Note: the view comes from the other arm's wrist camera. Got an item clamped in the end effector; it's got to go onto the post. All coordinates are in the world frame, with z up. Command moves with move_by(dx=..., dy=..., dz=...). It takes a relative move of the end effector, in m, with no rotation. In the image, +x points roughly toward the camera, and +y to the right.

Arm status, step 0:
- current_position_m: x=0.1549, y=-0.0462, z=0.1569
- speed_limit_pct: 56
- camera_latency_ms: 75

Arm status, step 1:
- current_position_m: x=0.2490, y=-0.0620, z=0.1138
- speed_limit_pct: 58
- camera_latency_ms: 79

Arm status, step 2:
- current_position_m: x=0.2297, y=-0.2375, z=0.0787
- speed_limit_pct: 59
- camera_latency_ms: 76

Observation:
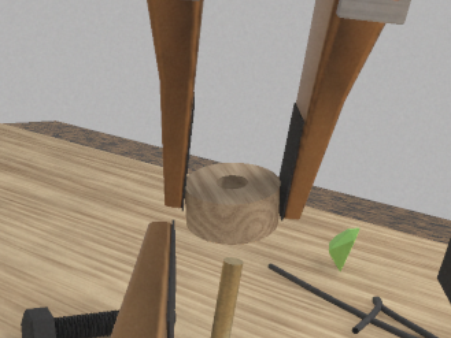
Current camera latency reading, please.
76 ms
